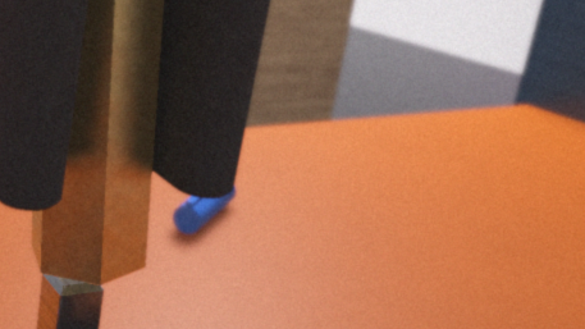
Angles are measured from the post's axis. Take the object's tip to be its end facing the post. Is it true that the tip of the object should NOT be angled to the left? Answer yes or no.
no
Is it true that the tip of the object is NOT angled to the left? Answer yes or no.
yes
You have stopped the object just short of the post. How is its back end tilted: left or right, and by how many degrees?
Left, 3.8°
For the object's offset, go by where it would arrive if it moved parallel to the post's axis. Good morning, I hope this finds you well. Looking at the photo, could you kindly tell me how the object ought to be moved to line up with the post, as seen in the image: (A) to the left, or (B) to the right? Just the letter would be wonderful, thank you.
A
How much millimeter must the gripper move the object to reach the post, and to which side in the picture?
1.5 mm to the left
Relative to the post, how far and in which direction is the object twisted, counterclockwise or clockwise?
It's twisted 13.8° clockwise.
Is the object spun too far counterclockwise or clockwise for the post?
Clockwise
